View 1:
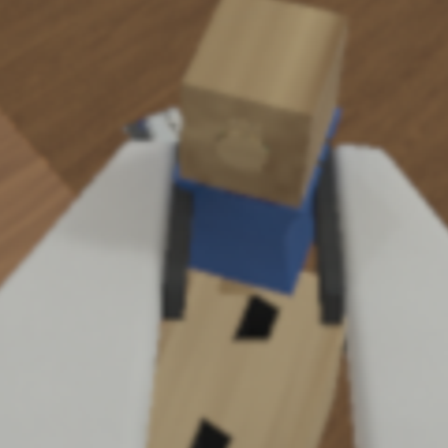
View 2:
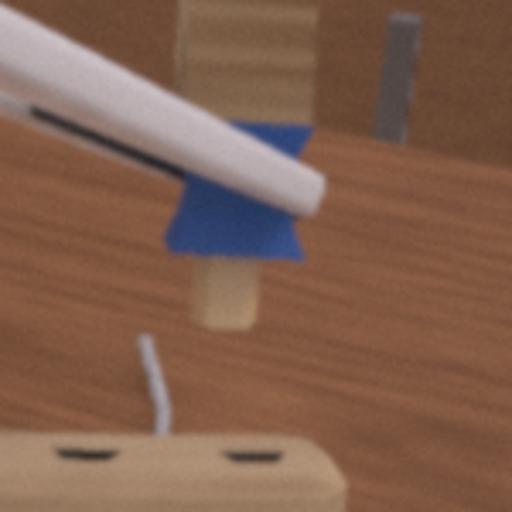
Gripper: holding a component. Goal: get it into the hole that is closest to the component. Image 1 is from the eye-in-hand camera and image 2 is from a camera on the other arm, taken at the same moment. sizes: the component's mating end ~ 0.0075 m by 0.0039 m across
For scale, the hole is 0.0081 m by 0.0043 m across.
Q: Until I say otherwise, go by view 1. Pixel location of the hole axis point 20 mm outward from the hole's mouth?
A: (265, 226)
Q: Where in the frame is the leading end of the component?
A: (244, 276)
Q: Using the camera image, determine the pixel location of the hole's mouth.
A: (258, 320)
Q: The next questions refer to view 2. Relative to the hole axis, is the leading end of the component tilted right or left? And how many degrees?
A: Left, 2.5°
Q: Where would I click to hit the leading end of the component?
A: (225, 326)
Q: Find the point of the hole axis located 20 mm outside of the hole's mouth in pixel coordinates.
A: (261, 282)
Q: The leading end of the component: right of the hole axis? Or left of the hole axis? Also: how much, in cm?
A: Left, 0.39 cm
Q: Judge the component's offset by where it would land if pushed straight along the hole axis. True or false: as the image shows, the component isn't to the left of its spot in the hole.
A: False
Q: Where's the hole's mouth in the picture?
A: (253, 456)
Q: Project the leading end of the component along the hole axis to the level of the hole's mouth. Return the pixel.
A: (219, 454)
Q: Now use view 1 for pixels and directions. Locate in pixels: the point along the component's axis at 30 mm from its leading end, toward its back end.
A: (263, 96)
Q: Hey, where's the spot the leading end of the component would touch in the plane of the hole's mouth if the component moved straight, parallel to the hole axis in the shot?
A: (240, 343)
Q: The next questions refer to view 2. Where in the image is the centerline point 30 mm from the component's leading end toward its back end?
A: (243, 57)
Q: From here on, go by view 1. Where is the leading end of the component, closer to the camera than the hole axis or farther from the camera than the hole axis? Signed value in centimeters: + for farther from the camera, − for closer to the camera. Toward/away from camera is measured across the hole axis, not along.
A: -0.35
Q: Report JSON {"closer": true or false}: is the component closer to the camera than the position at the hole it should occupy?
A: {"closer": true}
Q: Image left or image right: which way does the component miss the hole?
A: Image left
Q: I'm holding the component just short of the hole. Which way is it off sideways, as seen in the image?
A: Left.
